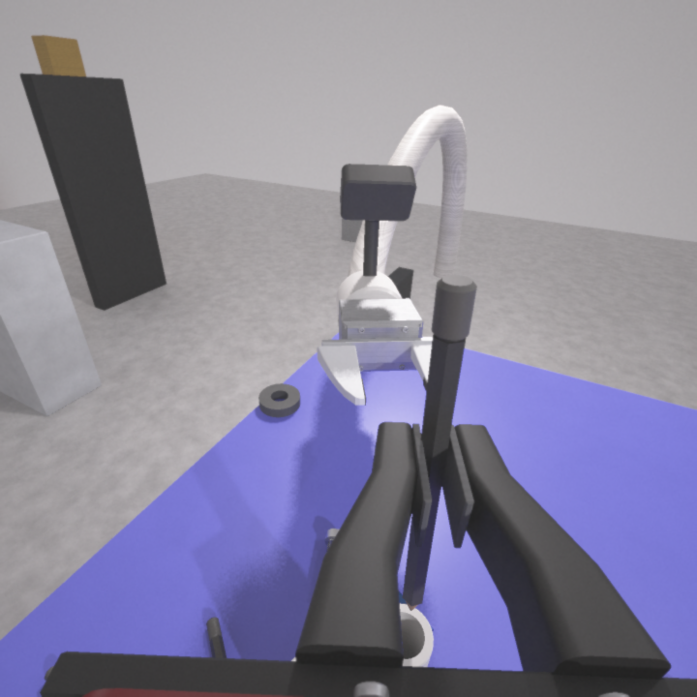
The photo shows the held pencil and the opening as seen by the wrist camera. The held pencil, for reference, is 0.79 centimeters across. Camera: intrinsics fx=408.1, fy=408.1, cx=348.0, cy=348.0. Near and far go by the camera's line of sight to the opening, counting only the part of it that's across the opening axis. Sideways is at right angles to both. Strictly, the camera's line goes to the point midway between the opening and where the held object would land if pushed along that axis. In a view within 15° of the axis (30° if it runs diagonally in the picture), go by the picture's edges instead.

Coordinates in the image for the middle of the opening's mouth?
[403, 634]
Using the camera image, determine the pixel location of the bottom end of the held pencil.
[410, 609]
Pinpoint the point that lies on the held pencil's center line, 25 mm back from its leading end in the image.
[416, 569]
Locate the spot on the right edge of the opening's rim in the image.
[424, 643]
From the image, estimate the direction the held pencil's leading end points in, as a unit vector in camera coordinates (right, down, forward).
[0.01, 0.86, 0.52]
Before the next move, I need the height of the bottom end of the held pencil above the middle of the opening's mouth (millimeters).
6.1 mm
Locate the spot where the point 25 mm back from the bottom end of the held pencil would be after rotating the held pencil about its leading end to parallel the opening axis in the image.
[419, 570]
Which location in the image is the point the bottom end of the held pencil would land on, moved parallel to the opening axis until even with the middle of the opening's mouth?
[409, 618]
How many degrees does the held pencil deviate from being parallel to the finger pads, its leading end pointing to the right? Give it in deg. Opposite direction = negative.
1.0
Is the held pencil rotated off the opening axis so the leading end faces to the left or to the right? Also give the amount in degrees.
right, 2.4°
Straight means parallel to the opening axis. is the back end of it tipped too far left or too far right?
left
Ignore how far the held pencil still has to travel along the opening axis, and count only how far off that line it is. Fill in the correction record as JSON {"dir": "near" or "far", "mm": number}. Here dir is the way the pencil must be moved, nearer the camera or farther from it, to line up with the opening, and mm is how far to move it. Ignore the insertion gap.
{"dir": "near", "mm": 5.8}
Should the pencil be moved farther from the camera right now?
No
